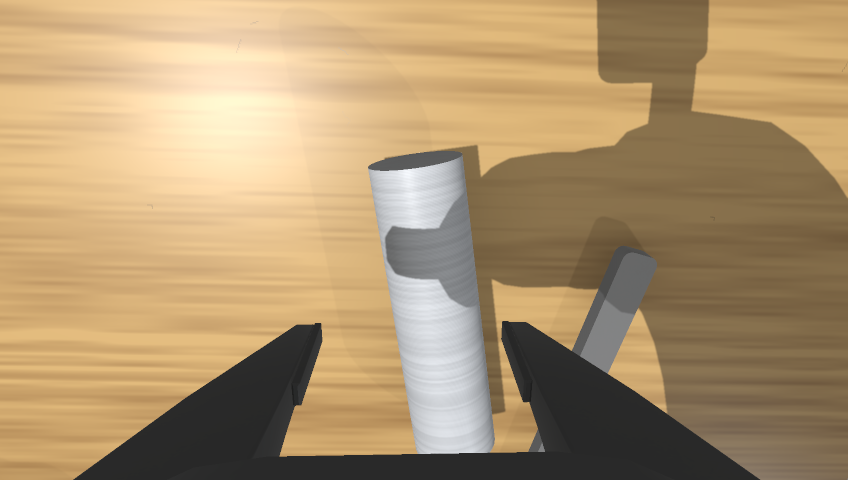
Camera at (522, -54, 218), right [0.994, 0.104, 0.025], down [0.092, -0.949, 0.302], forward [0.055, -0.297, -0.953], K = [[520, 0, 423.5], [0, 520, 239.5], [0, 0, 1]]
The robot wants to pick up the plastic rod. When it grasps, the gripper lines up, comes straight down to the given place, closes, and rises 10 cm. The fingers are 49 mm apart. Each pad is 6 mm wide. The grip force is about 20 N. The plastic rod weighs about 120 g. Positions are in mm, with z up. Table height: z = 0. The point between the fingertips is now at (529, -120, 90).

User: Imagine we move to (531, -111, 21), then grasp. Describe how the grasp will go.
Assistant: It's held firmly, and lifts cleanly.

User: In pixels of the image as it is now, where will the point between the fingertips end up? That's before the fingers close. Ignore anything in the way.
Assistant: (418, 227)
